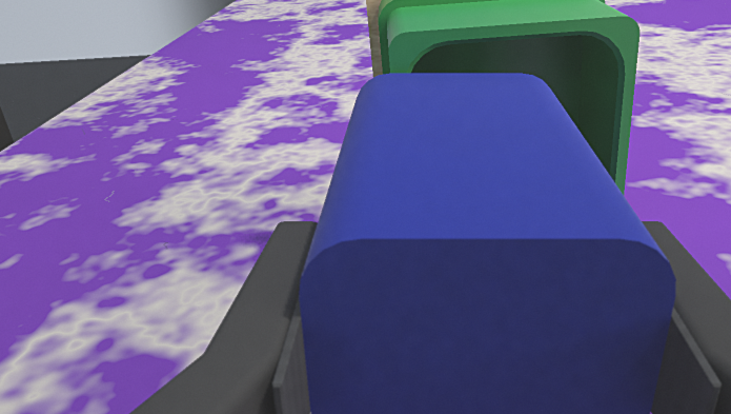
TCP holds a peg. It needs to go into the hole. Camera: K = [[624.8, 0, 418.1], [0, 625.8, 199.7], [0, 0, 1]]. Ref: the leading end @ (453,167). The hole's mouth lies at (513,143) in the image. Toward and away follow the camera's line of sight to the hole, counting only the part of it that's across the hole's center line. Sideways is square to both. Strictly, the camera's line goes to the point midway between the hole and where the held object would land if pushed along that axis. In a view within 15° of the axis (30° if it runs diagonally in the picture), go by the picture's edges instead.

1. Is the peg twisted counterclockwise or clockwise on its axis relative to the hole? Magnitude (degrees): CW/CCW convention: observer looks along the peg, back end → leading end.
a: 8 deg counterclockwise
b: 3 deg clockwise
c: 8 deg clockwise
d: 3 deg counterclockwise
b
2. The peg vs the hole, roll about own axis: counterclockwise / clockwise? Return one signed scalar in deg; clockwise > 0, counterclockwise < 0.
3
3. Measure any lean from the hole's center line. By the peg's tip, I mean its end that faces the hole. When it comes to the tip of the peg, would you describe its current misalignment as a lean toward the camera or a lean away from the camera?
Away
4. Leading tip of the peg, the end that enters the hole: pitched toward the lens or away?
Away
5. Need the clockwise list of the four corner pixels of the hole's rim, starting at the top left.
(405,49), (623,32), (607,224), (418,239)
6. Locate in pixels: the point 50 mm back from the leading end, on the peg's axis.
(471,310)
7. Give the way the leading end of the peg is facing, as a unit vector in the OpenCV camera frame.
[0.00, -0.44, 0.90]
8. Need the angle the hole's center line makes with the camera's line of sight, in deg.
25 deg
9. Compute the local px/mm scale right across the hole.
4.8
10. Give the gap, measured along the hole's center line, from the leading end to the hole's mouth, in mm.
2.6 mm
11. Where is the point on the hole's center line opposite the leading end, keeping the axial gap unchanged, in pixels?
(516,148)
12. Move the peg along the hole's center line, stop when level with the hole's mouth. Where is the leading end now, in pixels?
(452,162)
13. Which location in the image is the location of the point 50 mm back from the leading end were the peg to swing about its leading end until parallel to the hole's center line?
(492,314)
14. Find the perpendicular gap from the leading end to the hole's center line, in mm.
13.6 mm
